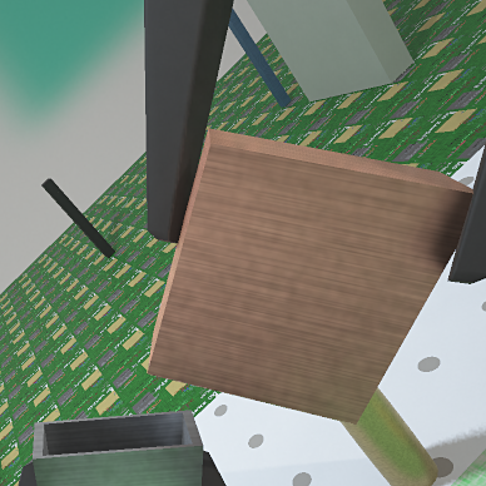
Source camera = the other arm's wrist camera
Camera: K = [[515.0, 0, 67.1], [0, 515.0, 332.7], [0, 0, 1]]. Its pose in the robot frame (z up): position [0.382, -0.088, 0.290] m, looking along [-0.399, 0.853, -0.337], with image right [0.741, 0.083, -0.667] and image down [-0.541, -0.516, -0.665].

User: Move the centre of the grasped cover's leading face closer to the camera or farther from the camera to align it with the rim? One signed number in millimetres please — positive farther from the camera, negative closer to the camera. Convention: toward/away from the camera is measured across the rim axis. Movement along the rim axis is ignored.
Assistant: -7
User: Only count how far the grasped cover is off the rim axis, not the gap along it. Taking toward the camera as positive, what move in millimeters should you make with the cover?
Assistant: 7 mm
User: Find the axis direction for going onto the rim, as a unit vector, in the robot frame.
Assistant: [-0.59, 0.00, -0.80]
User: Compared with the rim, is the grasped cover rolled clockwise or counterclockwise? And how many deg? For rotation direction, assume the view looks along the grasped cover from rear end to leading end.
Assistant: Clockwise, 13.0 degrees
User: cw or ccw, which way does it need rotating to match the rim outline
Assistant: ccw
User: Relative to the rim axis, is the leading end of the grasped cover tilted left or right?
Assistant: Left
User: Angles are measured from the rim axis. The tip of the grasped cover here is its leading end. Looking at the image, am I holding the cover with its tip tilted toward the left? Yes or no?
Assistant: Yes
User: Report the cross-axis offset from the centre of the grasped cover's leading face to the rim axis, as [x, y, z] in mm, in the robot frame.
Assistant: [-13.4, -4.9, 9.9]
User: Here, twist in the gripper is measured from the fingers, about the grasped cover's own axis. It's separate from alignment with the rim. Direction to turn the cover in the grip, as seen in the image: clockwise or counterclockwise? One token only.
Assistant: clockwise
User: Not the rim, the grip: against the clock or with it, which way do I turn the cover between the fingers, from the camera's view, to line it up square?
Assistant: with
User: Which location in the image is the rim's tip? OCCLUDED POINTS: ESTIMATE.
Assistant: (114, 433)
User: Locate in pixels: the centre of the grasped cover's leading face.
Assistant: (245, 376)
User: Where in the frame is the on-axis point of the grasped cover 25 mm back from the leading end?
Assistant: (323, 179)
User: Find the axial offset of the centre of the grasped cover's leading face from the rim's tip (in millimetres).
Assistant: 5 mm
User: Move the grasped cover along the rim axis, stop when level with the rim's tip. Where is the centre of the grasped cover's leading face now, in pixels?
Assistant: (242, 406)
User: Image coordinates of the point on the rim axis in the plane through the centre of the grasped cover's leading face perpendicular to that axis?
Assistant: (112, 403)
